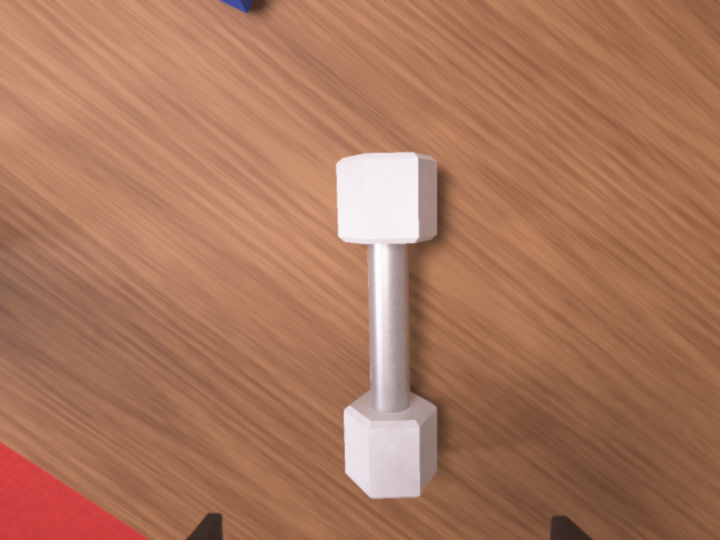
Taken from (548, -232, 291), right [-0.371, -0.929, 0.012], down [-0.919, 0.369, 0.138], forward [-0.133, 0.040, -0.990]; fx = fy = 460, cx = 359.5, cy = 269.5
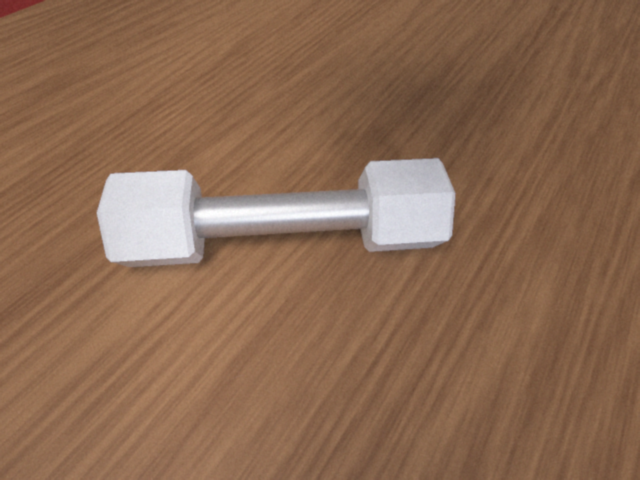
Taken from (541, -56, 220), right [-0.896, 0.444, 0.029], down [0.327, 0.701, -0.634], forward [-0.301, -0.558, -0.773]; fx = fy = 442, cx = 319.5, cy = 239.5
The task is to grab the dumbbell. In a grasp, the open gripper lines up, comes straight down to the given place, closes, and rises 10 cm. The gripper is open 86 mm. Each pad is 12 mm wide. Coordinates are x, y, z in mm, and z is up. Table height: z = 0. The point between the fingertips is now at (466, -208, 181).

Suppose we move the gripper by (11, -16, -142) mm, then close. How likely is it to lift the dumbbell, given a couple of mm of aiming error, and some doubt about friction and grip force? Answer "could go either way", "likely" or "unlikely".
unlikely
